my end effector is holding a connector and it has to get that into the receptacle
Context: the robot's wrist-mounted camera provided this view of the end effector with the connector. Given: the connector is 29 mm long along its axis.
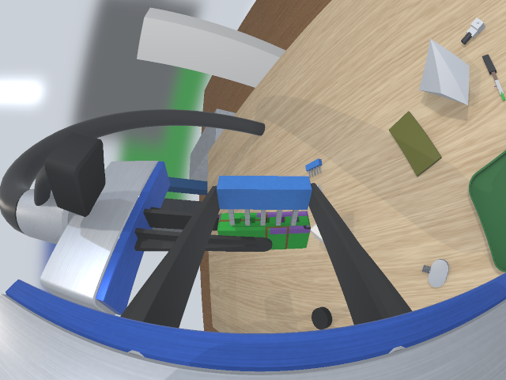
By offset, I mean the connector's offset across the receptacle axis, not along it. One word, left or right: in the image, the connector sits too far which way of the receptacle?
left
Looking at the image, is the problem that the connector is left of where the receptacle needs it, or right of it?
It's left of it.
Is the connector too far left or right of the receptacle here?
left
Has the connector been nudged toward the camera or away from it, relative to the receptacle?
Toward it
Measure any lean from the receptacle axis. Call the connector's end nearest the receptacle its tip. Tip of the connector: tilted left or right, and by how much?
Left by 3°
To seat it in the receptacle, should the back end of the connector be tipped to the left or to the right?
left
